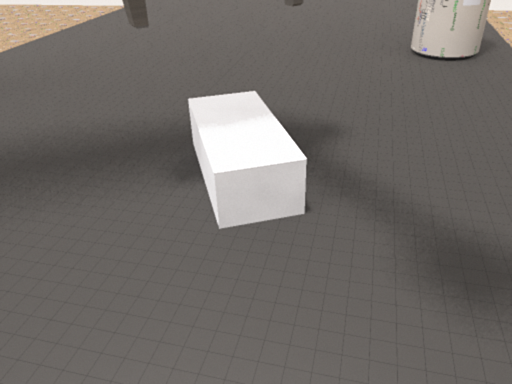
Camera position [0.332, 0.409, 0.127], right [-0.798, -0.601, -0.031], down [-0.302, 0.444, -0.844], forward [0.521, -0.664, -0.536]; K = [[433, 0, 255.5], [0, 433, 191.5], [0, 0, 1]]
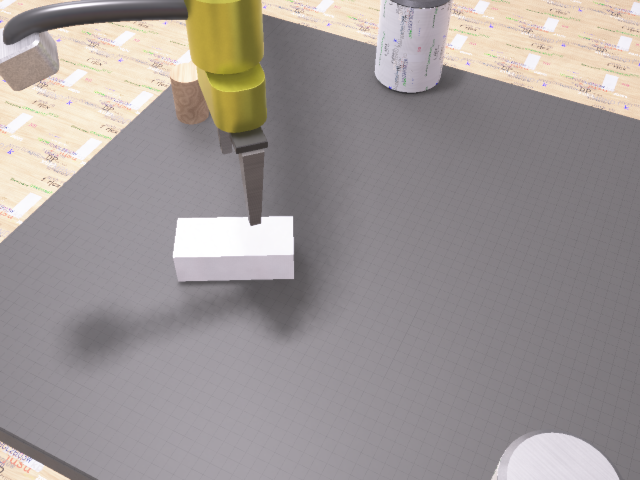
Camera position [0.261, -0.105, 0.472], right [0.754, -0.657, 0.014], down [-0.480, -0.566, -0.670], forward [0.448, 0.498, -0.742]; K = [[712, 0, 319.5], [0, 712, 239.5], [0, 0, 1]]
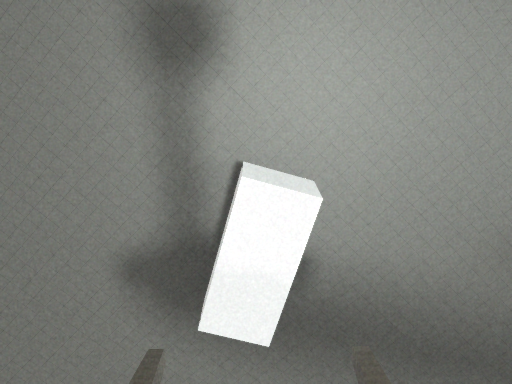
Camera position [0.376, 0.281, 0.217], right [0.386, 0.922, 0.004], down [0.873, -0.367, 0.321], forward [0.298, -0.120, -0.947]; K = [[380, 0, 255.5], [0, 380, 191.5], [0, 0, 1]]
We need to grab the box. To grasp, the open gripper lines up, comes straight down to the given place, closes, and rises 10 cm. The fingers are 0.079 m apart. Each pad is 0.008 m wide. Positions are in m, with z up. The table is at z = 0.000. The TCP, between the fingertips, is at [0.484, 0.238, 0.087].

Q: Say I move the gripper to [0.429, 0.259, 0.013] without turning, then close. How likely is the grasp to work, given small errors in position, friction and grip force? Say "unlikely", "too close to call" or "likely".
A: unlikely

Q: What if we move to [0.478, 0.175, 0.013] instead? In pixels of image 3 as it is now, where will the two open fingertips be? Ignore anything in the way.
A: [97, 293] and [224, 291]

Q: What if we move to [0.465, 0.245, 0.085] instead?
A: [159, 312] and [352, 310]
